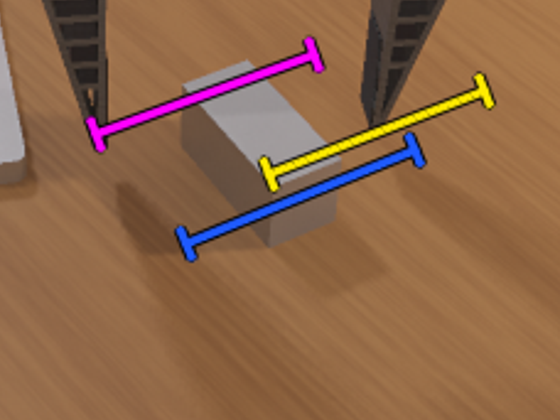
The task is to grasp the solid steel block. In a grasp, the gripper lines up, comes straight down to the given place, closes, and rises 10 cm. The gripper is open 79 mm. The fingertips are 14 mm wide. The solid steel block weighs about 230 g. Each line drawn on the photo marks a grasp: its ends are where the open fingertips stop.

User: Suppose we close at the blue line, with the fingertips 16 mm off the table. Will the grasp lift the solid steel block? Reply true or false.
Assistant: true
